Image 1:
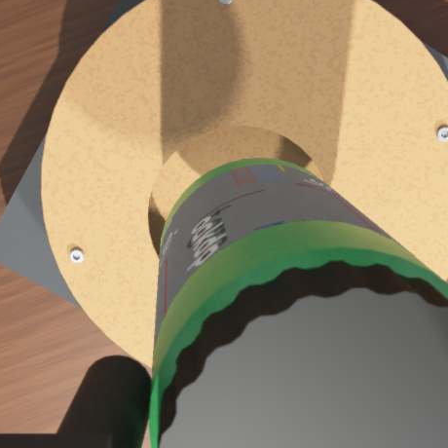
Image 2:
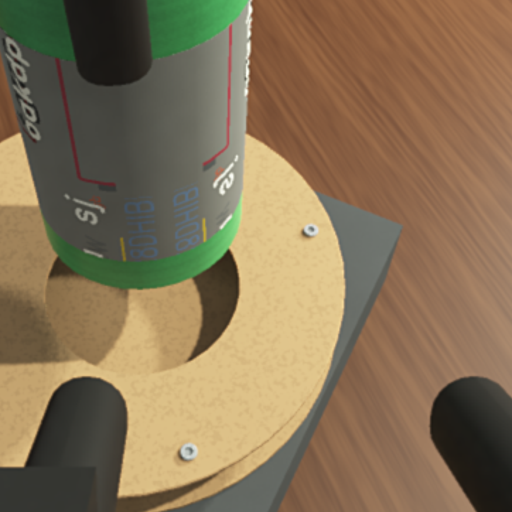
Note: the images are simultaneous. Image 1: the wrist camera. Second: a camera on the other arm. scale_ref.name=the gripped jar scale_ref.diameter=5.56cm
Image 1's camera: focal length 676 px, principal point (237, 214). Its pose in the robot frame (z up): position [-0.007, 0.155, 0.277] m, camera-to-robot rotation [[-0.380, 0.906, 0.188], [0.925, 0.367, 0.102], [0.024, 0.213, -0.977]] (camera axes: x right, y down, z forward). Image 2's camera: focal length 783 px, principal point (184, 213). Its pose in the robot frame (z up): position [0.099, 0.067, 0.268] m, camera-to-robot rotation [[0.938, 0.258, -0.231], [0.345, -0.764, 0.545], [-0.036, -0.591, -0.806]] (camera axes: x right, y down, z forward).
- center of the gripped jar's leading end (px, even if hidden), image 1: (256, 252)
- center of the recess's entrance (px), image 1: (240, 218)
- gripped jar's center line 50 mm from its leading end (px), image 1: (285, 317)
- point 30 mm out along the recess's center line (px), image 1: (242, 240)
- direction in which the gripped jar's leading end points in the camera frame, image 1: [-0.09, -0.23, 0.97]
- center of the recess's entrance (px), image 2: (142, 283)
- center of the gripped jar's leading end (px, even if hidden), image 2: (143, 212)
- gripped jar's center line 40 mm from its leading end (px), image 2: (133, 107)
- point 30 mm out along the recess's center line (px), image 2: (133, 228)
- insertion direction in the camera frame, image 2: [0.04, 0.59, 0.81]
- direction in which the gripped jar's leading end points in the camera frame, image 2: [0.02, 0.65, 0.76]
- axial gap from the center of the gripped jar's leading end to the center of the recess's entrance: 32 mm
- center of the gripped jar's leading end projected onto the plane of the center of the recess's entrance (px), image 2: (151, 272)
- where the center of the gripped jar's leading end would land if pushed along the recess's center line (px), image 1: (251, 226)
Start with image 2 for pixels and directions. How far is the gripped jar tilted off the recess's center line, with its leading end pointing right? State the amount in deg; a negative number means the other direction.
-1.2
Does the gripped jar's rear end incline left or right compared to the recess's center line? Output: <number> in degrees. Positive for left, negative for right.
-1.2
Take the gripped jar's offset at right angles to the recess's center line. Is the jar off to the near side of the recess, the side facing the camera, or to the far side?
far
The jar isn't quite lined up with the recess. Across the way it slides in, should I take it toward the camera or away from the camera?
toward
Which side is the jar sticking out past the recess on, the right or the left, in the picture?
right
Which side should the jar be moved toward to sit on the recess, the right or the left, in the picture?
left
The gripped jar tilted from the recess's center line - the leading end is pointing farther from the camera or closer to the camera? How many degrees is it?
closer, 3.9°
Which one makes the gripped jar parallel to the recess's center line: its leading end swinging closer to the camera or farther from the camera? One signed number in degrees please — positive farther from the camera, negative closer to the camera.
3.9
